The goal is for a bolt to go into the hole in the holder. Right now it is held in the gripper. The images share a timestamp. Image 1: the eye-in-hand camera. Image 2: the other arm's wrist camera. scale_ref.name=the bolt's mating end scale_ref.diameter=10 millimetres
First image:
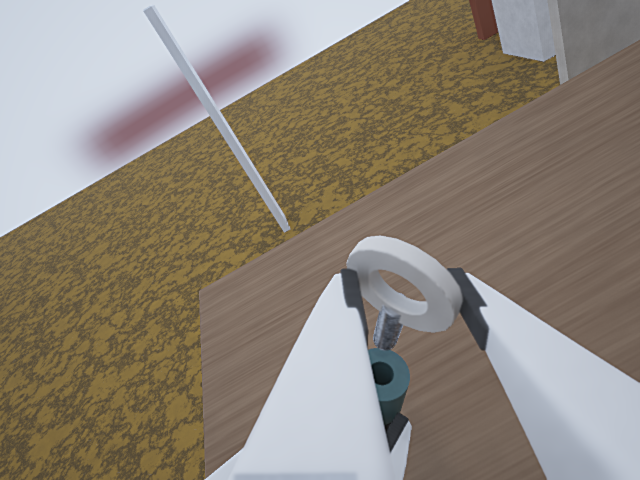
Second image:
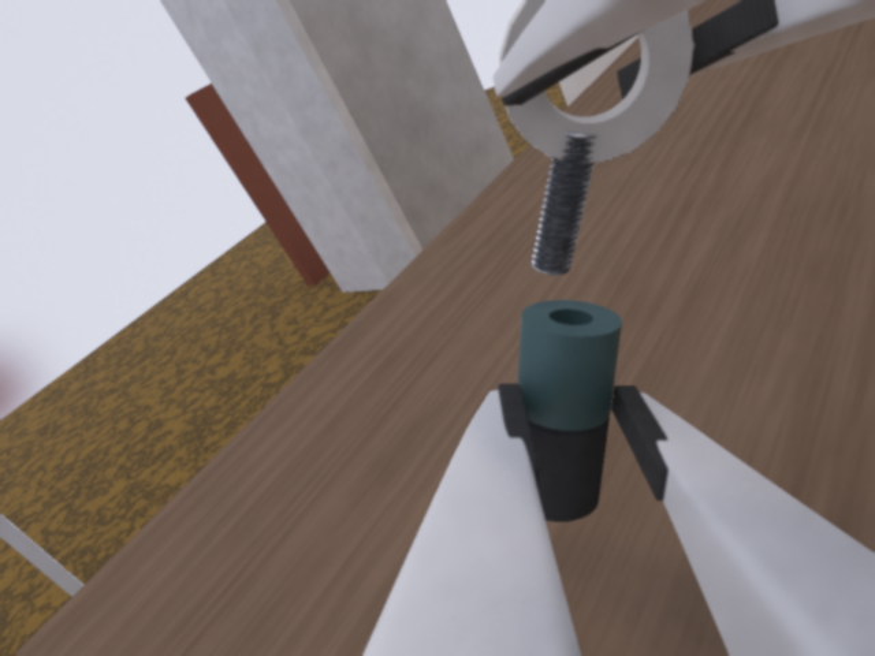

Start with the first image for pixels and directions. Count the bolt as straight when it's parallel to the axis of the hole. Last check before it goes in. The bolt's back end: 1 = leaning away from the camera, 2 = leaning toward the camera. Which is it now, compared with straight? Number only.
2

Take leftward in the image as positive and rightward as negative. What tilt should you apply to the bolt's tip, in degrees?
-2°

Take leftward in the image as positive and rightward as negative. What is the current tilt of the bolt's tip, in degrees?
2°

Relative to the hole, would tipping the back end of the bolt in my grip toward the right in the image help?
No

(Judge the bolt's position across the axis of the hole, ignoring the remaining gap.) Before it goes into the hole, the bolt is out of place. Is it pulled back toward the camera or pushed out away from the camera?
Pushed out

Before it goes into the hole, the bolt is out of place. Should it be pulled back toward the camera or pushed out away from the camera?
Pulled back
